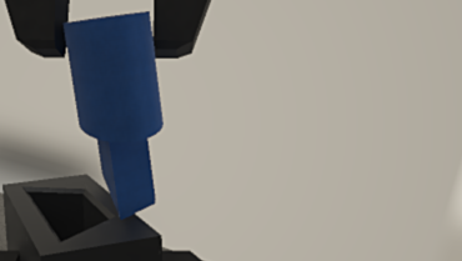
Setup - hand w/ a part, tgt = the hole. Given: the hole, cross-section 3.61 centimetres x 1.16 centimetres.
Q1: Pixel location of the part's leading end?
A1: (129, 193)

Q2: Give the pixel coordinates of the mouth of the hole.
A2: (68, 205)

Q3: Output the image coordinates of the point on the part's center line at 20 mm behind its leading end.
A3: (116, 103)

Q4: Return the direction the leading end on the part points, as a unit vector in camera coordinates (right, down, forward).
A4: [0.14, 0.97, 0.20]

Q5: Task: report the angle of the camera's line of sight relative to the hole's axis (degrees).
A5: 73

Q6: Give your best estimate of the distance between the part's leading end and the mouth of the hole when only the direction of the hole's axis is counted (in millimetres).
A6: 0.9

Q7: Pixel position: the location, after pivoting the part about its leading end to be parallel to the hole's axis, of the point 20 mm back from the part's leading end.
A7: (125, 101)

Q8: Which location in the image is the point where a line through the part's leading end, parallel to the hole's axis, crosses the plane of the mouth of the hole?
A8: (129, 198)

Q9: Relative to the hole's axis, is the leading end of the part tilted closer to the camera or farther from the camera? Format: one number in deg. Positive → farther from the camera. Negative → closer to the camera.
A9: 2

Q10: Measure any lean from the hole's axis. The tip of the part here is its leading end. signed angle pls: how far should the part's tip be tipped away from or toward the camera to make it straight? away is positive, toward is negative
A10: -2°

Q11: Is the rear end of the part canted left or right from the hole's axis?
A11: Left

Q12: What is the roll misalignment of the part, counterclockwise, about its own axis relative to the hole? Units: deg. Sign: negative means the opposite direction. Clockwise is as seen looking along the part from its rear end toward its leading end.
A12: -11

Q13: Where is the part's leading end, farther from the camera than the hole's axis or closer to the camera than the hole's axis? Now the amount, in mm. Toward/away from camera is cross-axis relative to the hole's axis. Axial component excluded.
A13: 3.3 mm farther

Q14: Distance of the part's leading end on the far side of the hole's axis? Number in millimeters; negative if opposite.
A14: 3.3
